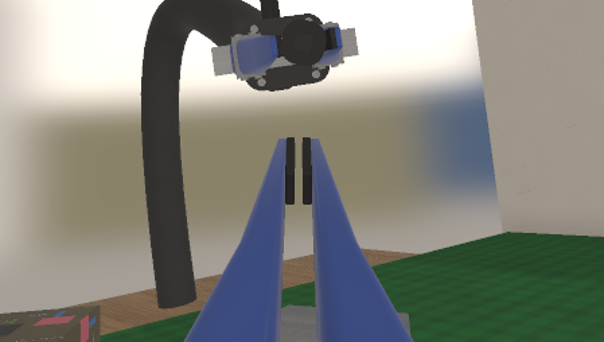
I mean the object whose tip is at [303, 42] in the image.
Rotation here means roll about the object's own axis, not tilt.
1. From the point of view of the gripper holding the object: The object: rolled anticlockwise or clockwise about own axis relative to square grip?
Anticlockwise
